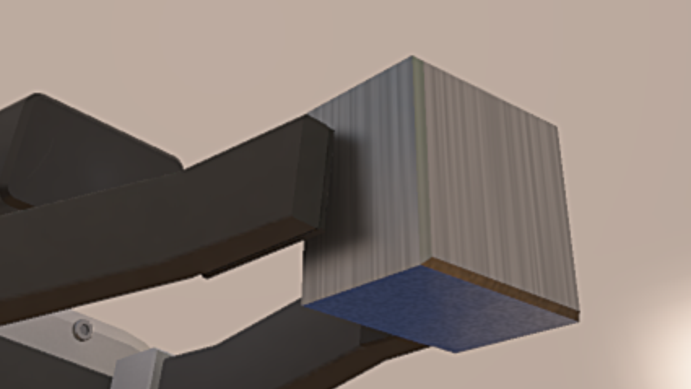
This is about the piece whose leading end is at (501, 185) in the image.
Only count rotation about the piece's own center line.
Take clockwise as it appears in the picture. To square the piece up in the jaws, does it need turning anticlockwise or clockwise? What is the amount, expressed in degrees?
clockwise, 6 degrees

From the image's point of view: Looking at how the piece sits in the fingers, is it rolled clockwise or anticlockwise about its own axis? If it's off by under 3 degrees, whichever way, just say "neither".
anticlockwise

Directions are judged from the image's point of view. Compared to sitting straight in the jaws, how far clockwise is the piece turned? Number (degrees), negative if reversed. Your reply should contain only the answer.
-6

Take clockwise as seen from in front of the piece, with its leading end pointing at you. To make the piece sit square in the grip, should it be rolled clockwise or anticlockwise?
clockwise
